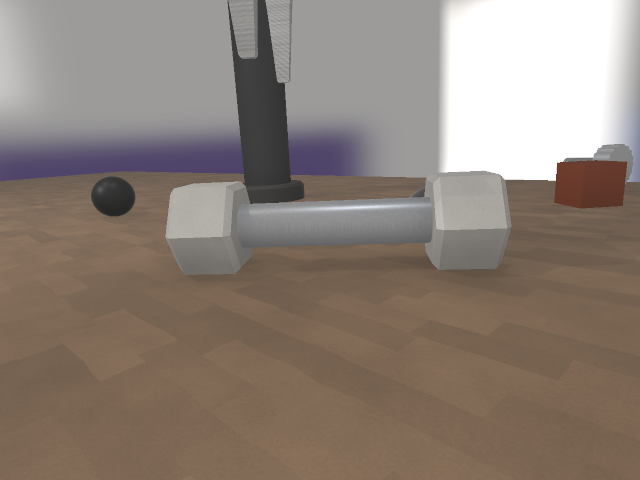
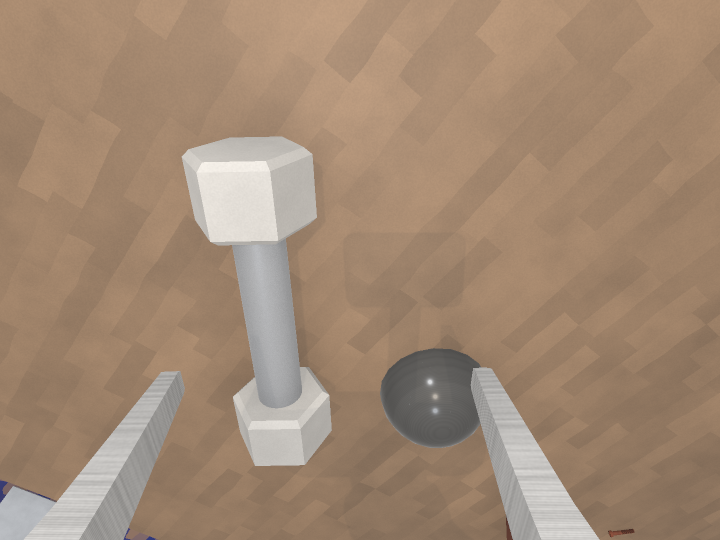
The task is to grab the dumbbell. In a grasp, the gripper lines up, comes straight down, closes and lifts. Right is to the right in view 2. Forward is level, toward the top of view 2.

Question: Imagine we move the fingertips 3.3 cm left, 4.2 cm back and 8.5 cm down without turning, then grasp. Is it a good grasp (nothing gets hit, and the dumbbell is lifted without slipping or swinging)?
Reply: Yes.

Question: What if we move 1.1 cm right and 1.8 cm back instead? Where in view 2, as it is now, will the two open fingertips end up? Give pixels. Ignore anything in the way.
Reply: (227, 423) and (498, 420)

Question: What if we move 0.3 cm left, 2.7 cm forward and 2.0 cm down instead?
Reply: (178, 267) and (457, 263)

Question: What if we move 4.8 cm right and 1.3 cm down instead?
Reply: (347, 351) and (614, 348)

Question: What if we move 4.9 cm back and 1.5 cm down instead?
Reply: (221, 449) and (447, 447)
